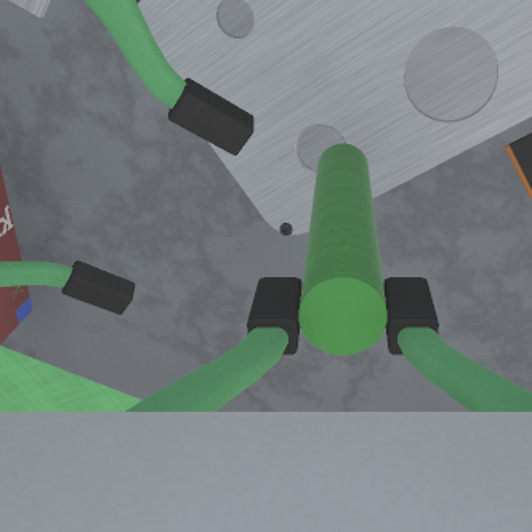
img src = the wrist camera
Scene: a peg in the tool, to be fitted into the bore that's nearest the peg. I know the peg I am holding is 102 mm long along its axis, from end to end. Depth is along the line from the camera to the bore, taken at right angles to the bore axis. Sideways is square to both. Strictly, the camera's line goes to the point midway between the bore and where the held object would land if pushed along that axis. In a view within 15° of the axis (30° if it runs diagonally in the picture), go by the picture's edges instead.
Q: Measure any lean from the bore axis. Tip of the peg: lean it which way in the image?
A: Right
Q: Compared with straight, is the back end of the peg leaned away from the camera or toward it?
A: Toward the camera
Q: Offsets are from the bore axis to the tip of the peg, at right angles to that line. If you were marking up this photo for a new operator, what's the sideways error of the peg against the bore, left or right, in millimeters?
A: Right, 9 mm
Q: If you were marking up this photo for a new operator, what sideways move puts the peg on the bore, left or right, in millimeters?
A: Left, 9 mm
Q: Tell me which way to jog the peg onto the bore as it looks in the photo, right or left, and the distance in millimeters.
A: Left, 9 millimeters
